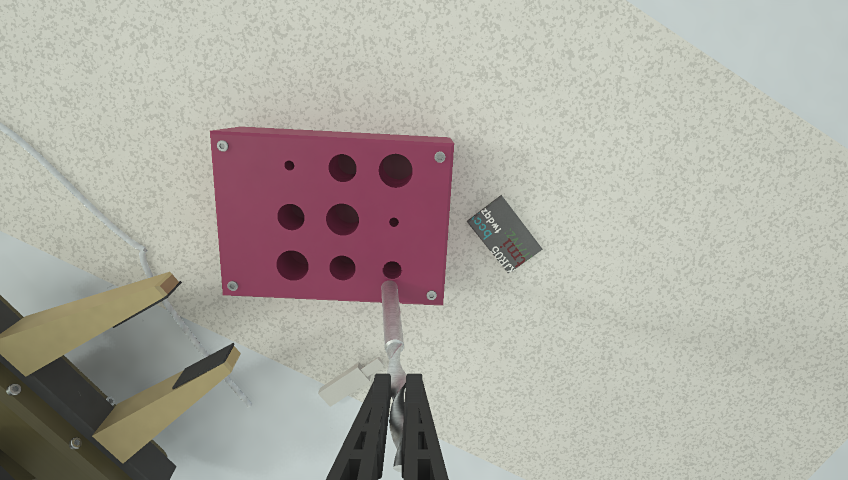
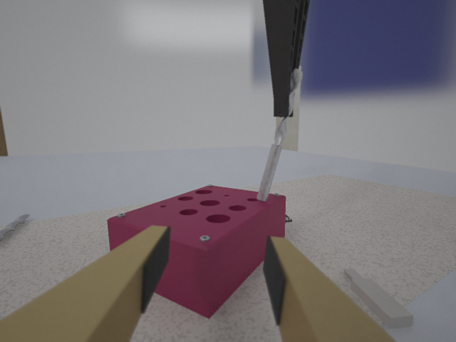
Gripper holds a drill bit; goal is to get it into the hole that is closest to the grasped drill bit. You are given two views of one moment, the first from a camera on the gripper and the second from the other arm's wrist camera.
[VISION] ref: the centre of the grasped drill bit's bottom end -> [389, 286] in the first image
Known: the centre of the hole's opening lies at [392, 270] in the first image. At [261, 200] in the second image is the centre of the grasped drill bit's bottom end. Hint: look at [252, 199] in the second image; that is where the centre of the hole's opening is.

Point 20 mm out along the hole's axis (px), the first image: [388, 288]
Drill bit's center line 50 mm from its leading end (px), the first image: [396, 371]
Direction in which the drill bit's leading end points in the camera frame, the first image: [-0.11, -0.49, 0.86]
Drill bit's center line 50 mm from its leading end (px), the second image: [282, 127]
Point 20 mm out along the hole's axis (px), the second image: [253, 171]
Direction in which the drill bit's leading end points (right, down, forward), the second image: [-0.24, 0.95, 0.18]
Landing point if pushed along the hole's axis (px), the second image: [261, 201]
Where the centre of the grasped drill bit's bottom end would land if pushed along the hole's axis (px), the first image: [389, 285]
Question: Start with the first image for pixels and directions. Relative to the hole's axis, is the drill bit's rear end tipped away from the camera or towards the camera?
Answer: Away
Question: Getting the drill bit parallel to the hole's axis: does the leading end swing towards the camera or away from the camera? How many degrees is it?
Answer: Away, 11.6°
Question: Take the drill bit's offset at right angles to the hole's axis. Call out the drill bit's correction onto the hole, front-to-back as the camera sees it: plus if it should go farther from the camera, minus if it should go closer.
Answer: -7 mm
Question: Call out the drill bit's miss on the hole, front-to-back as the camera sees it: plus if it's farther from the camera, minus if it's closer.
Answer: +7 mm
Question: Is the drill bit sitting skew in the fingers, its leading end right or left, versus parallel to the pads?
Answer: Left
